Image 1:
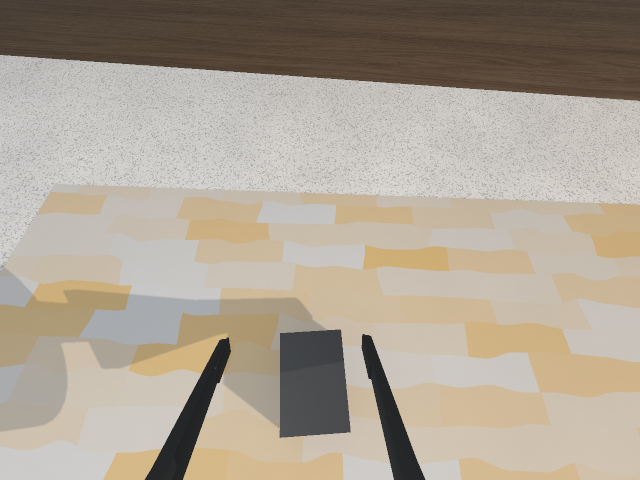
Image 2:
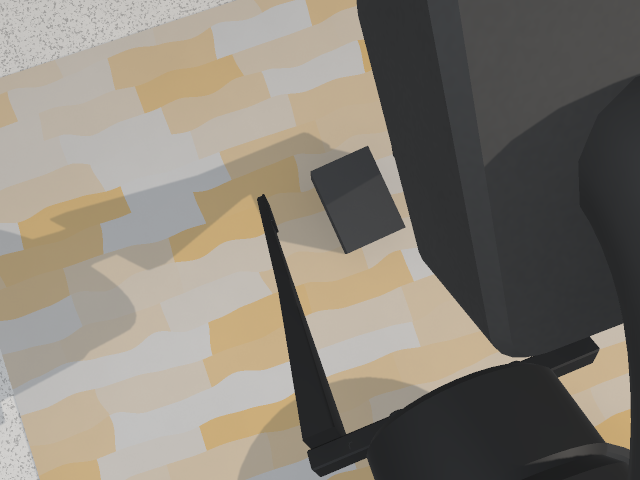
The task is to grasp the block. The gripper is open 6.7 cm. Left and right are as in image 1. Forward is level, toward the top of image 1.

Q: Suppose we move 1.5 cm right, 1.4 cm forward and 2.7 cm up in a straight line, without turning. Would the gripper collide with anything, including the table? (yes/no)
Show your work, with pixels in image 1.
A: Path of the gripper's tip: (296, 342) to (327, 298)
Height above the table: 2.2 cm to 4.9 cm
Nothing is in the way.
Answer: no
